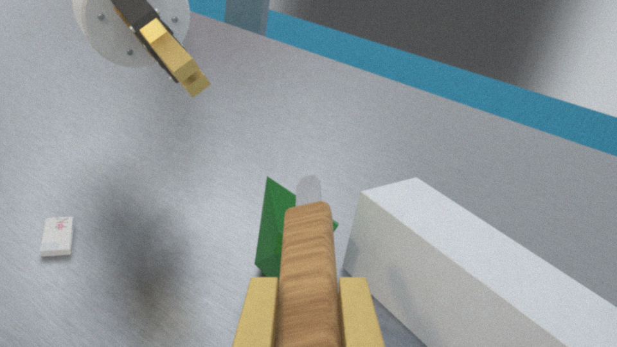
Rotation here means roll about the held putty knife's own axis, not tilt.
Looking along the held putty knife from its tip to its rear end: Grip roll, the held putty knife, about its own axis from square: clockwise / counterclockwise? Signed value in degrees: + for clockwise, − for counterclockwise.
15
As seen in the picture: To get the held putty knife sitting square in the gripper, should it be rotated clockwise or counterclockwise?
clockwise
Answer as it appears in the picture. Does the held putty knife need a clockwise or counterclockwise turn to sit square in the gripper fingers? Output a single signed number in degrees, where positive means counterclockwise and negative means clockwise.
-15
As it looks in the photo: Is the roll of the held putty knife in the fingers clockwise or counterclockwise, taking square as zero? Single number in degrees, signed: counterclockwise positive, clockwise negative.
15
